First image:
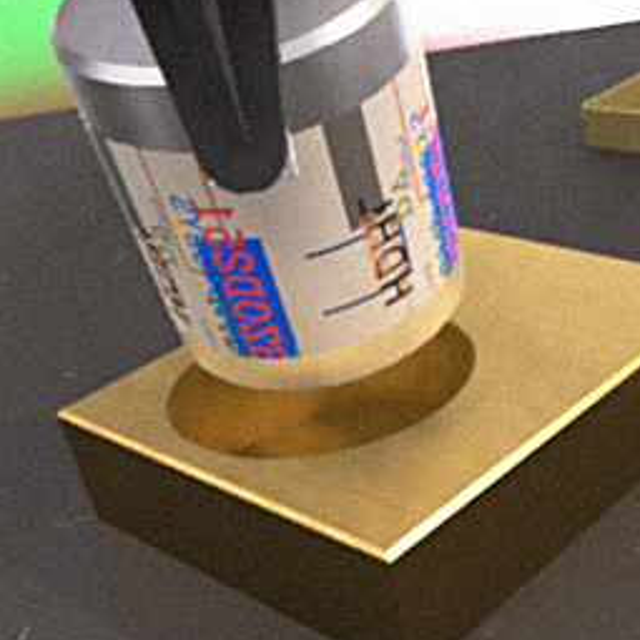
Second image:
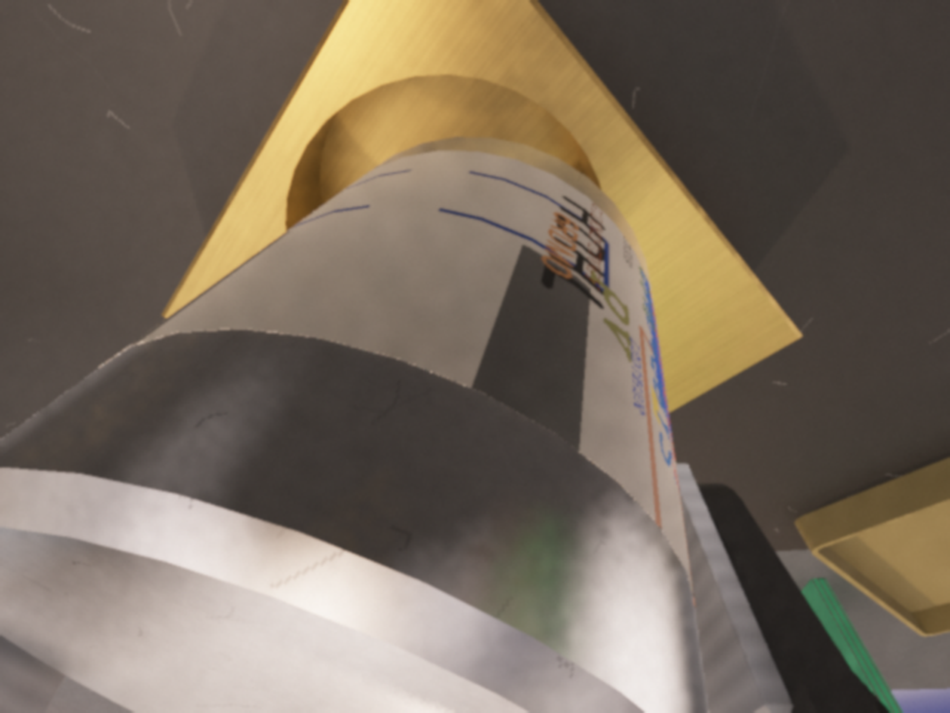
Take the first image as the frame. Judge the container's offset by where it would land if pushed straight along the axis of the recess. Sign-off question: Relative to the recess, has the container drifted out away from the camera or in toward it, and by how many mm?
Out away from the camera, 6.6 mm

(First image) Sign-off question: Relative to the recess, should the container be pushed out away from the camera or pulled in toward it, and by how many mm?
In toward the camera, 6.6 mm

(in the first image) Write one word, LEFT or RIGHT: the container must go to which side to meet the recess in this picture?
LEFT

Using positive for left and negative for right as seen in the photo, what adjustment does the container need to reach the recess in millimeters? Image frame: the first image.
+4.3 mm

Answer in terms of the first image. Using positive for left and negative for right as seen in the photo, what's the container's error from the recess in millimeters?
-4.3 mm

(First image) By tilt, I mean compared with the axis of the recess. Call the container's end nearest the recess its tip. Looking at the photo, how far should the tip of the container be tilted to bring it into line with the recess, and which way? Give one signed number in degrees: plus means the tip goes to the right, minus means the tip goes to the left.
-4°

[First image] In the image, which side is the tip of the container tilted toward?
Right

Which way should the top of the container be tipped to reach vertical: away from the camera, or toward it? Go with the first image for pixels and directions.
away
